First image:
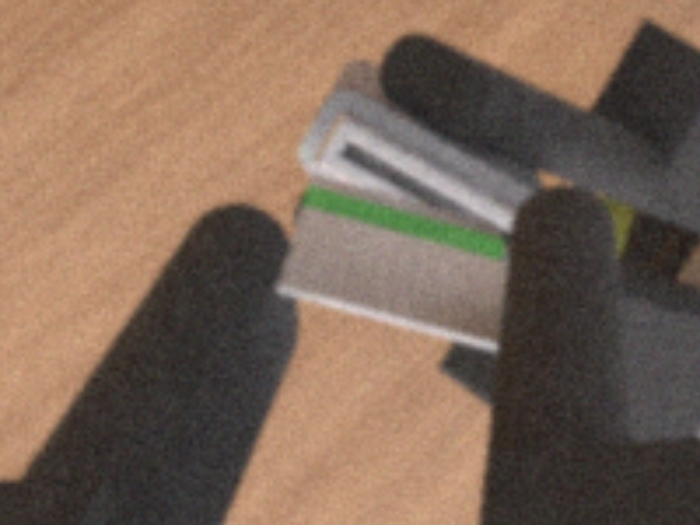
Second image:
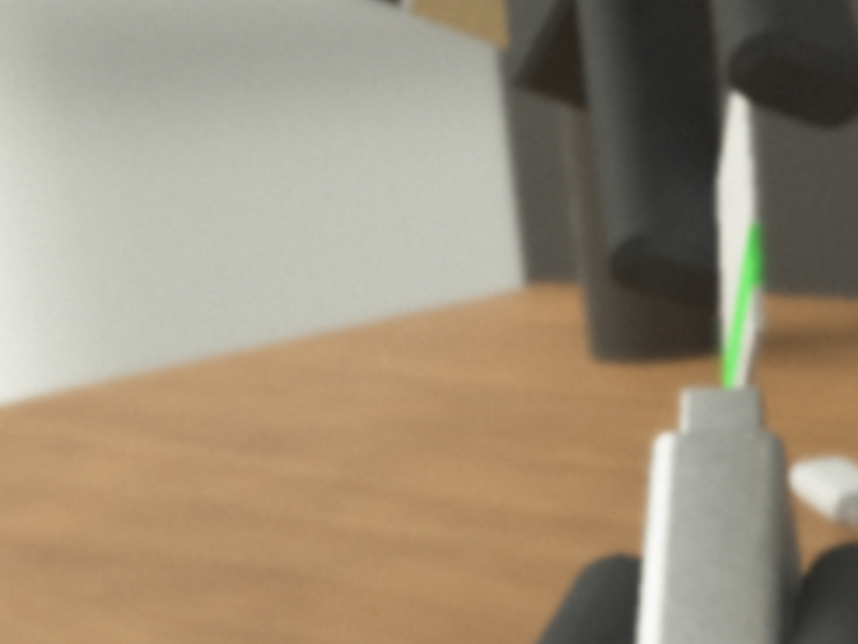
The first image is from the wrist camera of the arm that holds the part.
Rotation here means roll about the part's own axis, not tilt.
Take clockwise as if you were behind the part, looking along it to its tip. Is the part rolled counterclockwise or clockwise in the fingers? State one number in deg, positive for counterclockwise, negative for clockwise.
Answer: -21
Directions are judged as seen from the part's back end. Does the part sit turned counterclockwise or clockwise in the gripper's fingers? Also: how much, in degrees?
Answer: 21 deg clockwise
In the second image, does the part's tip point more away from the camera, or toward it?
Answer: toward
